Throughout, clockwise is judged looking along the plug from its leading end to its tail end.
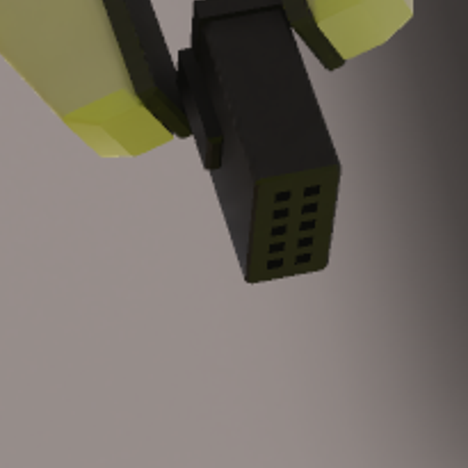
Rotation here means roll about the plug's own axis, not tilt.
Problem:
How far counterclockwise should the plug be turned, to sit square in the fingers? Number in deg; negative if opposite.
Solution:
25

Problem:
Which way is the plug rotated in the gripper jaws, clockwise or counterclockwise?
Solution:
Clockwise
